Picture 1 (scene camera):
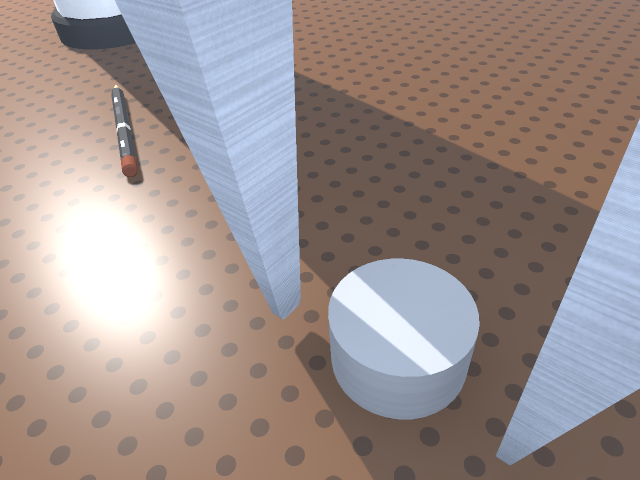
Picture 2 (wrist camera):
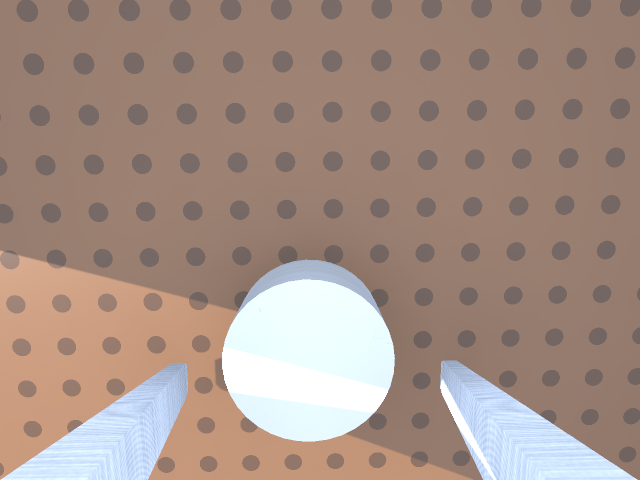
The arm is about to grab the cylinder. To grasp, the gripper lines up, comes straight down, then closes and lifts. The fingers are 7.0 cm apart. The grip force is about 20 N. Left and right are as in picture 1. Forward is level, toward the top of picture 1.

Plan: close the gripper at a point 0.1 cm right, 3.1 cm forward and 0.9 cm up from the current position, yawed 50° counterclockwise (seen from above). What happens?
A finger catches its edge, and pushes it aside.
